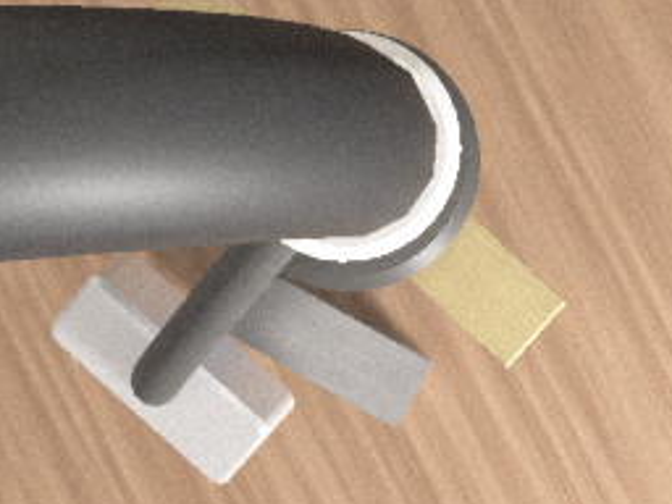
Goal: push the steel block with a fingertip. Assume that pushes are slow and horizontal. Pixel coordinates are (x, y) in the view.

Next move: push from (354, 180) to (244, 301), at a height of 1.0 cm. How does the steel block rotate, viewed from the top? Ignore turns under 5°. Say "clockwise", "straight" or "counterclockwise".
counterclockwise
